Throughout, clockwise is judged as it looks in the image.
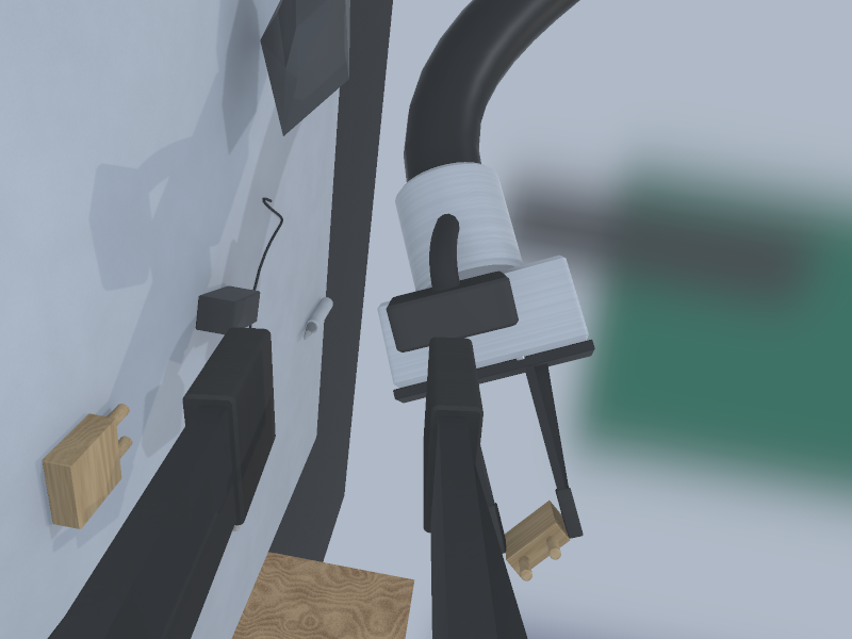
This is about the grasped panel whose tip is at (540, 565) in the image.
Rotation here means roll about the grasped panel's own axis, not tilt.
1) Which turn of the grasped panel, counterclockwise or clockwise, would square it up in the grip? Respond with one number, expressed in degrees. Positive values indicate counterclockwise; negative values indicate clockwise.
-25
